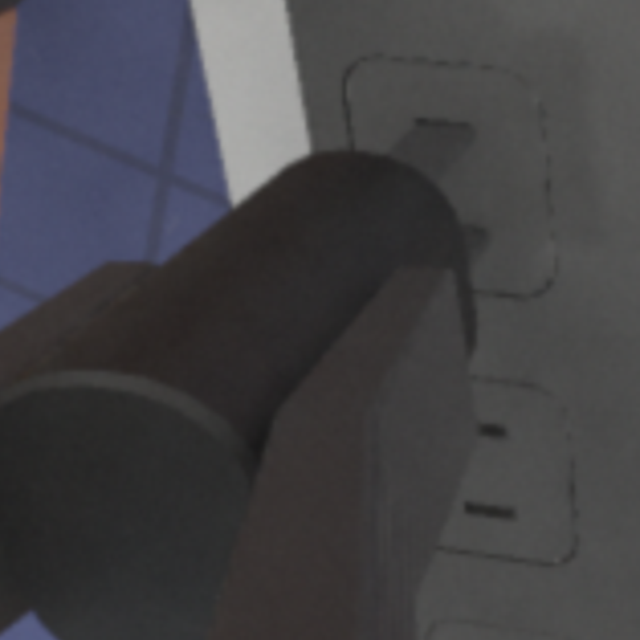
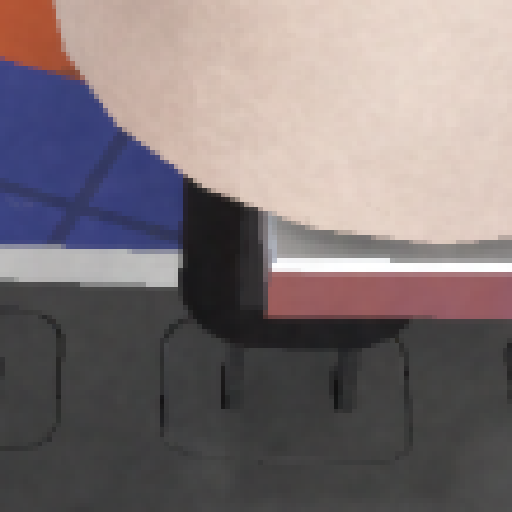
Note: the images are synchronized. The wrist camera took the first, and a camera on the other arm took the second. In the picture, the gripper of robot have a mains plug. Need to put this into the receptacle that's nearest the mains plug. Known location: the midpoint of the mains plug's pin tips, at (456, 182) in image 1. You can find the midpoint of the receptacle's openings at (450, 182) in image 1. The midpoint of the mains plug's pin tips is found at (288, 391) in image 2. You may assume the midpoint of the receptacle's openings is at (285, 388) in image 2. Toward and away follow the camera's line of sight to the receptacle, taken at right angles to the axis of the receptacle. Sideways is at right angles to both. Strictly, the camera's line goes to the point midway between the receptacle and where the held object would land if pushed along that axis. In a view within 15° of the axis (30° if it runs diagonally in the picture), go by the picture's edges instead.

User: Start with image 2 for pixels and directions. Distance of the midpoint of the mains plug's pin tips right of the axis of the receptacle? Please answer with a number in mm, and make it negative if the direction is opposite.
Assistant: 0.4
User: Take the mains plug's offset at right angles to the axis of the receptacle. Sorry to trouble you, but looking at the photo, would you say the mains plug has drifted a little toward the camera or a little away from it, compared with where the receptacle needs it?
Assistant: toward
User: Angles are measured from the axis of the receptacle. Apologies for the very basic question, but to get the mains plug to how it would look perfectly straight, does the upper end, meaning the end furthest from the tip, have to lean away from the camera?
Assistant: Yes
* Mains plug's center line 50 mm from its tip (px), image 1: (142, 537)
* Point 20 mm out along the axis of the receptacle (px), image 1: (338, 278)
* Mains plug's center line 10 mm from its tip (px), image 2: (294, 336)
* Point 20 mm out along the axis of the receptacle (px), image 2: (296, 260)
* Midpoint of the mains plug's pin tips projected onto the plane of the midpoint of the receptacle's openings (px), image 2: (288, 394)
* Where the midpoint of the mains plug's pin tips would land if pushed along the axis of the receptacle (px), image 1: (459, 180)
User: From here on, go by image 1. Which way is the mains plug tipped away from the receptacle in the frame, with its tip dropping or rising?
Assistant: rising
